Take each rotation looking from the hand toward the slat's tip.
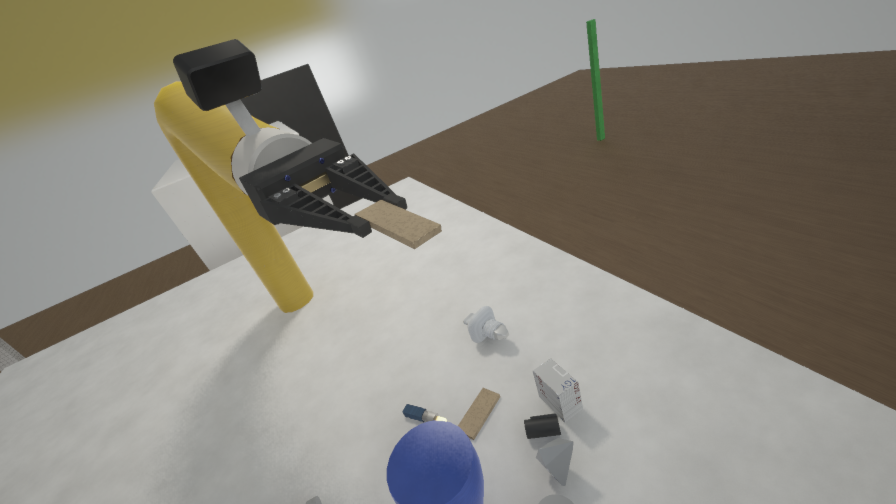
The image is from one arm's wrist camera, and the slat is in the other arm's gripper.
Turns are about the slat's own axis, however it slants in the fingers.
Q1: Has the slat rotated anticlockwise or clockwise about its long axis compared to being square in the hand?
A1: Anticlockwise
